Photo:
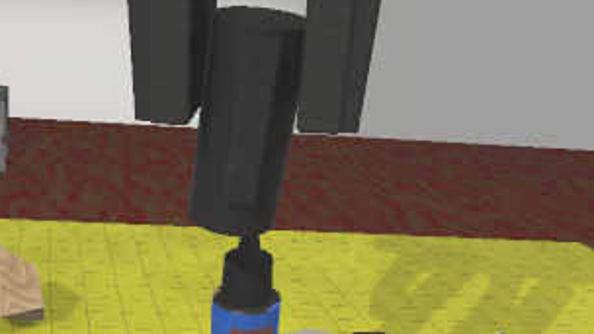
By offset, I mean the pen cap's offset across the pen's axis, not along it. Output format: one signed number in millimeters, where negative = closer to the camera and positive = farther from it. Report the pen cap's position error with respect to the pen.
-15.6

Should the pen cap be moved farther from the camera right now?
Yes

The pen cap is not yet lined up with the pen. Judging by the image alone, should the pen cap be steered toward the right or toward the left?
Toward the right

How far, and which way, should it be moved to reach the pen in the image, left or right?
3.8 mm right

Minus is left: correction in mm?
3.8 mm

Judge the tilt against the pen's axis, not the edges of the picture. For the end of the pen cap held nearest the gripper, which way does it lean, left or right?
right
